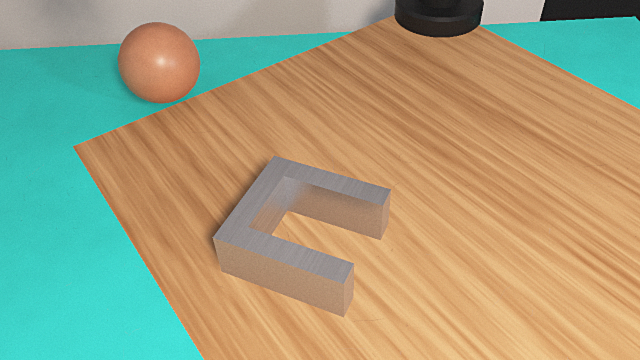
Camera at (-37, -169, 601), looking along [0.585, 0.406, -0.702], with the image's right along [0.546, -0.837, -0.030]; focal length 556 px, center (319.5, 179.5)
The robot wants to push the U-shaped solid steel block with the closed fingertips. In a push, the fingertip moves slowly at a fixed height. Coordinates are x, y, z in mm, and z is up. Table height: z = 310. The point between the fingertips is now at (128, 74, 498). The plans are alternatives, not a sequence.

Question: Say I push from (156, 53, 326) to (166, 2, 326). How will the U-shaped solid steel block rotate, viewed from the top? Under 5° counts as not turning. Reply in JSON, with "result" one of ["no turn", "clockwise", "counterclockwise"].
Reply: {"result": "clockwise"}

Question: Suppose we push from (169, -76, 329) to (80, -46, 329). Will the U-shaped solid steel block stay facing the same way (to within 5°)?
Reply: No

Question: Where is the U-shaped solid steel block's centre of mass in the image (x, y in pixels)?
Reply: (295, 226)

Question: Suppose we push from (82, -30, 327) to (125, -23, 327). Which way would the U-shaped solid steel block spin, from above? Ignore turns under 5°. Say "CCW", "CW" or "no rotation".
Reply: no rotation

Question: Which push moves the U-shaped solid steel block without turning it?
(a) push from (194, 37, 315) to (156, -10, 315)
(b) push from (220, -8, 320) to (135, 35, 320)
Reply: (a)

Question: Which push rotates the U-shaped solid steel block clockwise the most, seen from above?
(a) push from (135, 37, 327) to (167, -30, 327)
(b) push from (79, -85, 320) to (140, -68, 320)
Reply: (a)
